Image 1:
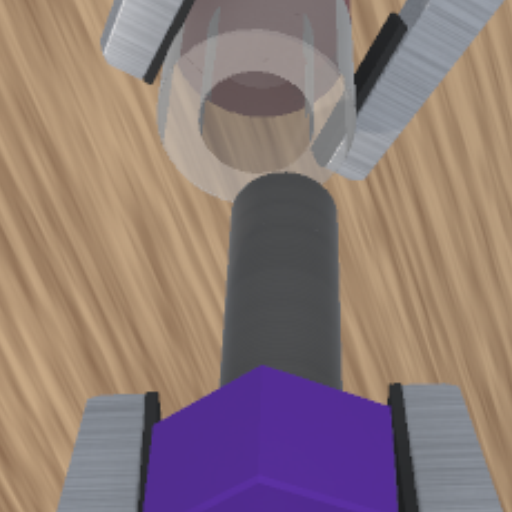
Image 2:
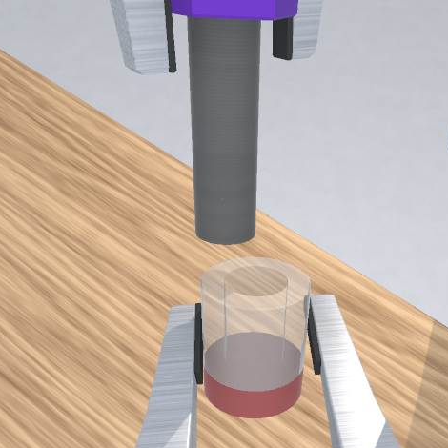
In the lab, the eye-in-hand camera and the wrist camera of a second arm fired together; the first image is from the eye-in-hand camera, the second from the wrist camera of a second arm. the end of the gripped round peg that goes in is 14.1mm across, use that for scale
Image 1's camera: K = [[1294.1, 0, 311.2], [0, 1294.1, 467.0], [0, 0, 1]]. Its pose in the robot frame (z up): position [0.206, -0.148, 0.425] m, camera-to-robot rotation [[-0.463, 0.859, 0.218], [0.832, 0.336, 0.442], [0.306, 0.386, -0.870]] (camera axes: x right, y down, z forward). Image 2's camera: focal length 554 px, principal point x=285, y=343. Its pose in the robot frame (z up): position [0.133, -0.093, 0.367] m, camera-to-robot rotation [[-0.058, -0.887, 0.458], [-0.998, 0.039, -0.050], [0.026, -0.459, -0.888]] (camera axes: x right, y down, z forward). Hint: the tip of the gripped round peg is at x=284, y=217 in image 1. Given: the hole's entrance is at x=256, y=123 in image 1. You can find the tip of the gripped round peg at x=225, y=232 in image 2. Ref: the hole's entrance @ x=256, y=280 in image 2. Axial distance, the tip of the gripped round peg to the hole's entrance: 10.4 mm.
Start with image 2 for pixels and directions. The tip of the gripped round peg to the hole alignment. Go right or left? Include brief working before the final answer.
Tip at x=225, y=232, hole at x=256, y=280
Gap along the axis ≈ 10.4 mm
Pushed straight in, it lands at x=225, y=271
Its miss has a component of 30.4 px left
Scale that way ≈ 4.11 px/mm
Offset = 30.4 / 4.11 = 7.4 mm
Answer: Right

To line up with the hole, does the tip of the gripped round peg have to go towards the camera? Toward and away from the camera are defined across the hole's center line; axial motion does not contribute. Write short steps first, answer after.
Image 2: tip at x=225, y=232, hole at x=256, y=280
Image 1: tip at x=284, y=217, hole at x=256, y=123
Let g be the gap along the axis, d the offset away from image 2's camera, and s the offset to the right in image 2
s ≈ -7.4 mm
In image 2 it looks 11.1 mm out along the axis: 0.88 g + 0.47 d + 0.01 s = 11.1
In image 1 it looks 4.3 mm across the axis (right is positive): -0.49 d - 0.87 s = 4.3
Solving: g = 10.4 mm, d = 4.4 mm
Answer: Yes

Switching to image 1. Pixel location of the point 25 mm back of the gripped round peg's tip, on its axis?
x=281, y=341

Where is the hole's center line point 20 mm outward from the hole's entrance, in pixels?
x=252, y=211

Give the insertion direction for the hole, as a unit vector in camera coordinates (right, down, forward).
[0.00, -0.72, 0.69]

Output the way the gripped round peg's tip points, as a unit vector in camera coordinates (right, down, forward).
[0.00, -0.72, 0.69]

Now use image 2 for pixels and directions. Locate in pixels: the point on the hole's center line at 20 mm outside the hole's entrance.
x=258, y=200

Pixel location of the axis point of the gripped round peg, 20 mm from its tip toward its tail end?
x=225, y=145

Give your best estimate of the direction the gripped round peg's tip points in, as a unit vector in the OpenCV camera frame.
[-0.06, 0.82, 0.56]

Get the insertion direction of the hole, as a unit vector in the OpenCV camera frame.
[-0.06, 0.82, 0.56]

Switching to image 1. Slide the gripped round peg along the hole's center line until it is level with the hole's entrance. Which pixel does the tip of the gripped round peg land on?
x=285, y=173
